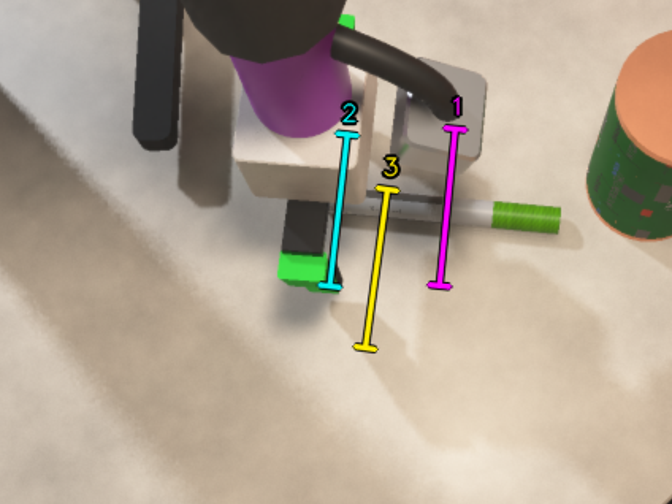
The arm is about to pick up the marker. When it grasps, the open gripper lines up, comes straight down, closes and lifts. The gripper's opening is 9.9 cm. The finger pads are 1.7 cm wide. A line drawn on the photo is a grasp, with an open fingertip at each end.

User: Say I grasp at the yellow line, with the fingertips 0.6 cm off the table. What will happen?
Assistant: It's held firmly, and lifts cleanly.
